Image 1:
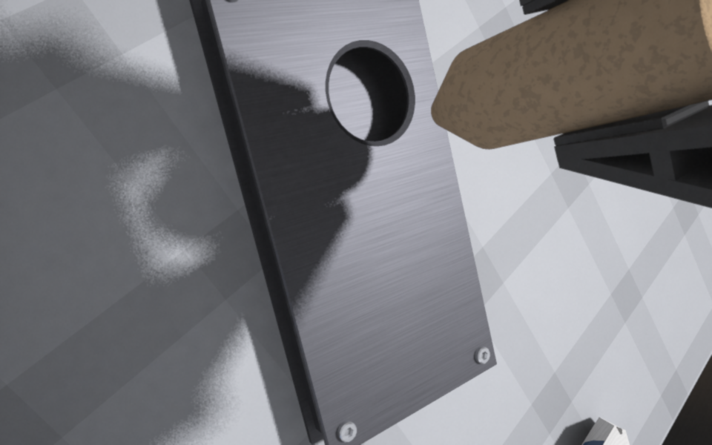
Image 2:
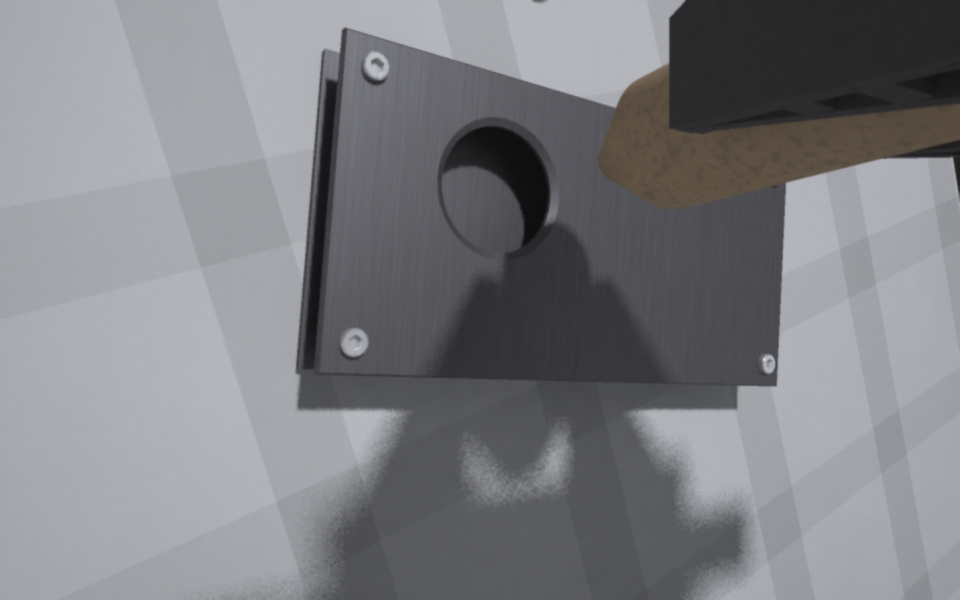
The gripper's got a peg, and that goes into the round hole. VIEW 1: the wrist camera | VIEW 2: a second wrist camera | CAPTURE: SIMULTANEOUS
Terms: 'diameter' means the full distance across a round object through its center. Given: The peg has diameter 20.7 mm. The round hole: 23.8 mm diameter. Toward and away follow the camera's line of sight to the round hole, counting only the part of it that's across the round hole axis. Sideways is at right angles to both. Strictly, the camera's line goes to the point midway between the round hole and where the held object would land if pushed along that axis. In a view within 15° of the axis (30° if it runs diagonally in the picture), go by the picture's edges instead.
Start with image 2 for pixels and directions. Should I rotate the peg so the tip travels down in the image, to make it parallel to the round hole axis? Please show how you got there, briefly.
Tip at (612, 162)
10 mm back along its center line: (655, 146)
If it were straight, that would be at (656, 150)
The difference has a component of 4.4 px up in the image
At about 6.55 px/mm, that's 4.4 / 6.55 = 0.7 mm
Its tail end leans asin(0.7 / 10) = 4° that way, so its tip points down in the image
=> No

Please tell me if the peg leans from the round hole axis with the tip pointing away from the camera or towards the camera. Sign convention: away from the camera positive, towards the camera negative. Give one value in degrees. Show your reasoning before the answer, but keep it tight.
If it were straight, the peg would be seen about 43° from end-on
It's seen about 42° from end-on
Its tail end leans 43 - 42 = 1° towards the camera, so its tip points away from the camera
=> +1

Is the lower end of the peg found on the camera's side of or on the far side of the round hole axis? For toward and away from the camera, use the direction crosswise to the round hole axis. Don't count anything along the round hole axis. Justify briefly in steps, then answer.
Image 2: tip at (612, 162), round hole at (501, 189)
Image 1: tip at (441, 113), round hole at (372, 93)
Let g be the gap along the axis, d the offset away from image 2's camera, and s the offset downward in image 2
s ≈ 0.7 mm
In image 2 it looks 19.2 mm out along the axis: 0.55 g + 0.84 d = 19.2
In image 1 it looks 9.8 mm across the axis (down is positive): 0.98 d + 0.2 s = 9.8
Solving: g = 19.9 mm, d = 9.9 mm
=> Far side
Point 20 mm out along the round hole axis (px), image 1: (421, 72)
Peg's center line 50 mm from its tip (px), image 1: (691, 27)
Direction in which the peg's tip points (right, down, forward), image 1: [-0.55, 0.06, 0.84]
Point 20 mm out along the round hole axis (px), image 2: (567, 170)
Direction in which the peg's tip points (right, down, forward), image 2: [-0.48, 0.07, 0.87]
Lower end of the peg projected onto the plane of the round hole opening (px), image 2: (543, 181)
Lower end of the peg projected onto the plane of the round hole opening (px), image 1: (391, 128)
